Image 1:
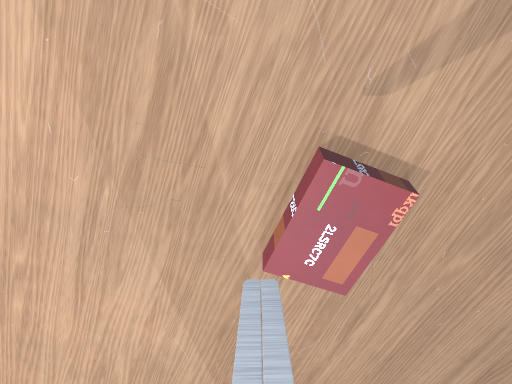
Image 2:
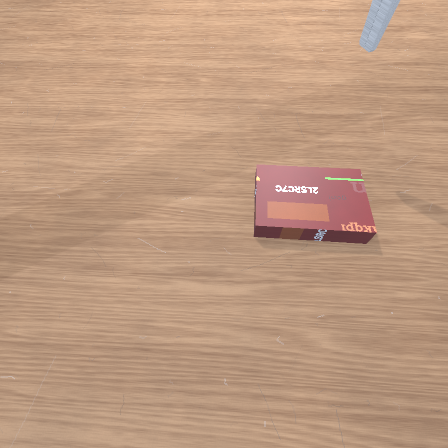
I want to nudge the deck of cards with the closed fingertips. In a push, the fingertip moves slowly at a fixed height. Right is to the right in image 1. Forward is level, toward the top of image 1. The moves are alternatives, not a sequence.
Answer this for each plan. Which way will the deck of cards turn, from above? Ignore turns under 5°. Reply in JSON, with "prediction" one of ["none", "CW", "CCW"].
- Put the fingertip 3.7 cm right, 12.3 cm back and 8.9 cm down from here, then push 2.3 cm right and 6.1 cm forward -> {"prediction": "CCW"}
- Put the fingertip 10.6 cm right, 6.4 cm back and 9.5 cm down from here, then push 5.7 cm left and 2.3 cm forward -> {"prediction": "none"}
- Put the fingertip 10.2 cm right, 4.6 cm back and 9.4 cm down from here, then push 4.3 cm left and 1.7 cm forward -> {"prediction": "CCW"}
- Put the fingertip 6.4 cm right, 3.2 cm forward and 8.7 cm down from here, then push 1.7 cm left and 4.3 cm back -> {"prediction": "CCW"}
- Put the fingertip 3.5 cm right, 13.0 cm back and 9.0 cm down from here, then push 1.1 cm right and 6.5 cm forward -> {"prediction": "none"}
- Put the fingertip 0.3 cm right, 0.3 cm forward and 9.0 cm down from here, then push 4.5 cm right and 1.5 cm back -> {"prediction": "CW"}
